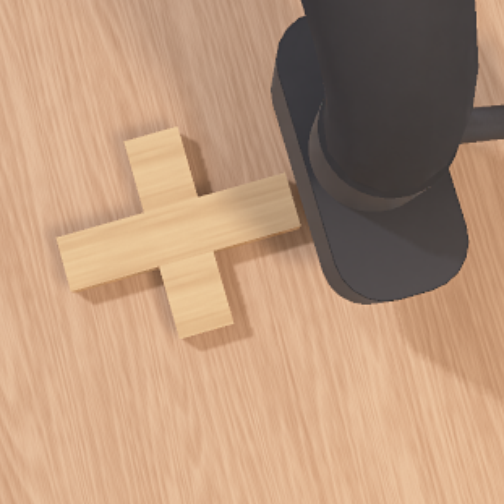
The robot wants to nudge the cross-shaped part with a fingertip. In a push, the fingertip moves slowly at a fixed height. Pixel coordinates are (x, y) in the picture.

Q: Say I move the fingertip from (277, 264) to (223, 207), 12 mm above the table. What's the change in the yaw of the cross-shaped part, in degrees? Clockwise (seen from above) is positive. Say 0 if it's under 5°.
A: -22
